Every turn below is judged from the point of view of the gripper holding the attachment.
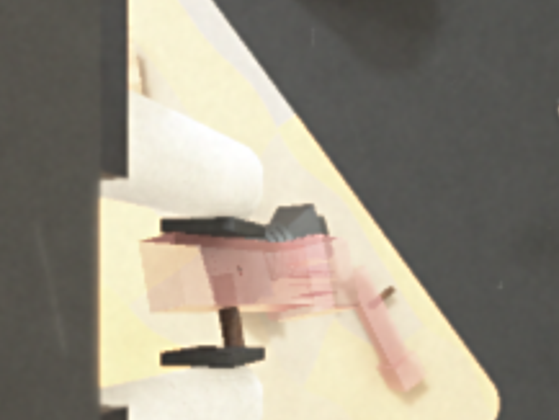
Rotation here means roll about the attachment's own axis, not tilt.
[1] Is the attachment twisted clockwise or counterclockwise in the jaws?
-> Counterclockwise
